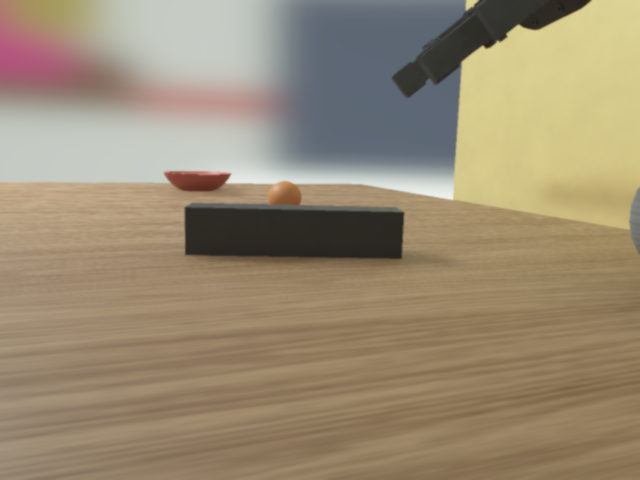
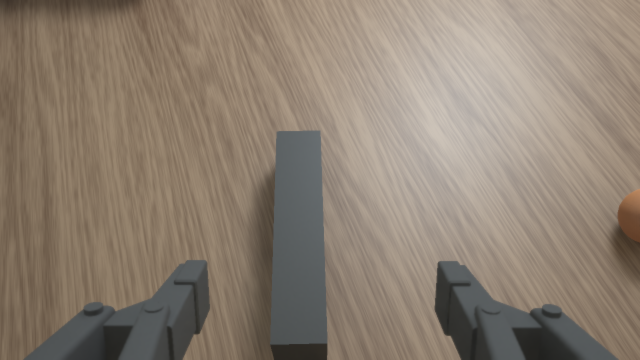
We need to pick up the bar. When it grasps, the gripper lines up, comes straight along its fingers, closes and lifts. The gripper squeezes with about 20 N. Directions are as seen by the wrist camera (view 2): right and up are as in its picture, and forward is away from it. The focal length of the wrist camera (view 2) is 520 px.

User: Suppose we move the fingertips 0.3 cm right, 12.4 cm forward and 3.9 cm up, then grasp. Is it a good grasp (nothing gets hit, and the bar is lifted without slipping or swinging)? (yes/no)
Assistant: yes

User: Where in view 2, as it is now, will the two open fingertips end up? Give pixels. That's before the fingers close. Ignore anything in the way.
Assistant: (262, 169) and (391, 170)

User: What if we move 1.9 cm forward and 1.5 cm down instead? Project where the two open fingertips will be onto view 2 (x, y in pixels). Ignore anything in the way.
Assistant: (220, 316) and (423, 317)
